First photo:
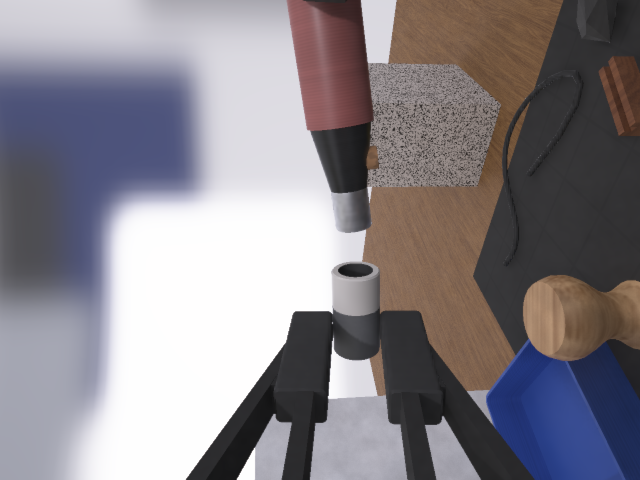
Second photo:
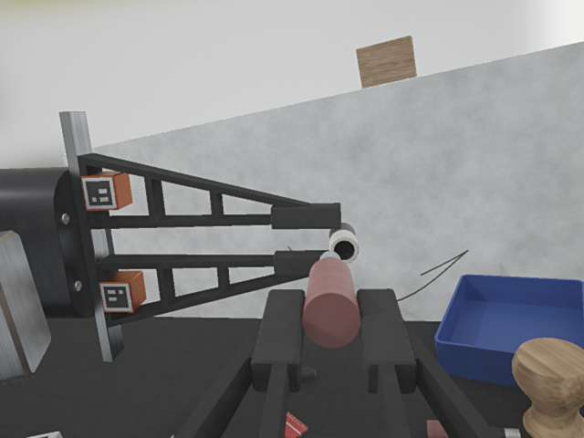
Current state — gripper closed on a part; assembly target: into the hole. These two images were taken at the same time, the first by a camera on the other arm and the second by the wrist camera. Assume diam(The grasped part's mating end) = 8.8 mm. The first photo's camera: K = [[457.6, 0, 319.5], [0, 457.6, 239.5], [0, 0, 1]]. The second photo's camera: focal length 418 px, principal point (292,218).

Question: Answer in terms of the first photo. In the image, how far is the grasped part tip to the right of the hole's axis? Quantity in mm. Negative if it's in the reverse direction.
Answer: 0
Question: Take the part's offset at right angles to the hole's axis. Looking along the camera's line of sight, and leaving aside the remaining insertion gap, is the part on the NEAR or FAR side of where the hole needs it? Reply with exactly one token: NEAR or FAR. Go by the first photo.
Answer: NEAR
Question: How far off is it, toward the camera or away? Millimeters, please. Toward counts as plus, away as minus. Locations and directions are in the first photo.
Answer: +6 mm
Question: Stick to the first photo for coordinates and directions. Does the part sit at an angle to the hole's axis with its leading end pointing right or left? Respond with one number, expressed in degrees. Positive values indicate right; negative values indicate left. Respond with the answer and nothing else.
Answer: +6
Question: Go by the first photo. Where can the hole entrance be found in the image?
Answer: (355,270)
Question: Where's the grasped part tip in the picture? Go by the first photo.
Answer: (354,226)
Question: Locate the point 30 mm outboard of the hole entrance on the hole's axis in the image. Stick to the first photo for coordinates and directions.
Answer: (353,157)
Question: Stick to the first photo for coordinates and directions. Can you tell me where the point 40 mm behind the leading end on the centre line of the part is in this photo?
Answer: (330,51)
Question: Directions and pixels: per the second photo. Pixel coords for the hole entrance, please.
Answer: (344,250)
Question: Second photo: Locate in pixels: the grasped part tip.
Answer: (330,261)
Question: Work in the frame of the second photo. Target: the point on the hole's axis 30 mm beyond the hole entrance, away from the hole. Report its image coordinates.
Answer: (347,276)
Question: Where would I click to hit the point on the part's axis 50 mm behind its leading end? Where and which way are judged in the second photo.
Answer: (330,302)
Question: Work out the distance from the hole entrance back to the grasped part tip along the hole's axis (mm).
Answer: 14 mm
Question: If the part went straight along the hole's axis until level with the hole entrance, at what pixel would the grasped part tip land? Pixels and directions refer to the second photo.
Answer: (329,250)
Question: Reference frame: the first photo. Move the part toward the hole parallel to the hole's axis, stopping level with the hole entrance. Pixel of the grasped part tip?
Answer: (354,280)
